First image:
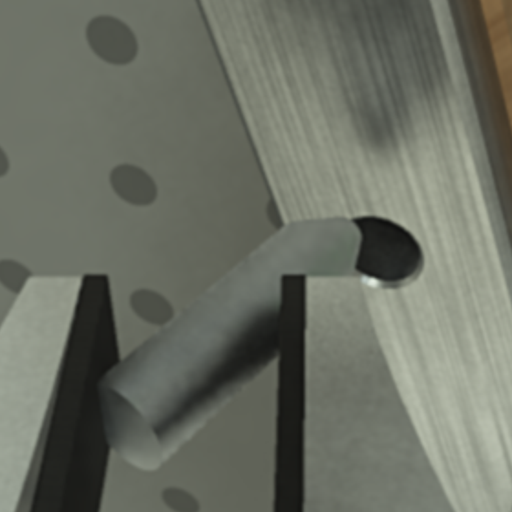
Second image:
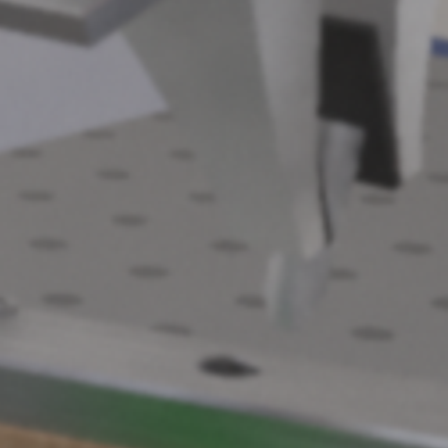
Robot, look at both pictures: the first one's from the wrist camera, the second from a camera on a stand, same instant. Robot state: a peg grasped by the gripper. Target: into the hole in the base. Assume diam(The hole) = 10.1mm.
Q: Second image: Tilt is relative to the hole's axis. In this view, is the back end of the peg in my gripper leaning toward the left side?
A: No
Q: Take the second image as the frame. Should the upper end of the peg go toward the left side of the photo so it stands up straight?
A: Yes
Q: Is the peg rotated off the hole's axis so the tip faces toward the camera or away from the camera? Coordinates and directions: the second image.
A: toward
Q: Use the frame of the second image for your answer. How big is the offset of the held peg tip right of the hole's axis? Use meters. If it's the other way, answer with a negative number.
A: 0.009
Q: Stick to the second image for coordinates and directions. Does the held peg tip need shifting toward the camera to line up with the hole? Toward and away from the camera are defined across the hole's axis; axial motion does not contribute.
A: no
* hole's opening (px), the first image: (378,253)
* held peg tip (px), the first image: (347,231)
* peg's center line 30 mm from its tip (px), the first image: (162,393)
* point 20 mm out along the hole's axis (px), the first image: (328,369)
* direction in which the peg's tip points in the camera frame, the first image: [0.61, -0.49, 0.62]
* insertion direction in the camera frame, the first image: [0.31, -0.58, 0.75]
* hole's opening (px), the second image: (229,366)
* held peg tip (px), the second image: (283,332)
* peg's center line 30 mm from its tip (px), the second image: (327,155)
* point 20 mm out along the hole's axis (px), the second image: (233,251)
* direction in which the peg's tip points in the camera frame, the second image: [-0.24, 0.97, -0.01]
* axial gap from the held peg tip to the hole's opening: 0.008 m
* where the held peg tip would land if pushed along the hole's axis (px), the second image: (281,378)
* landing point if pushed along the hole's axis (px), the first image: (367,188)
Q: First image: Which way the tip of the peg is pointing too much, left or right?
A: It points too much to the right.
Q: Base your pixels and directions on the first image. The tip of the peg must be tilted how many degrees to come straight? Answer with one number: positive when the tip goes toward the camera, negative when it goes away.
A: -6°
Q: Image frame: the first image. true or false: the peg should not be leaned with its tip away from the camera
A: false
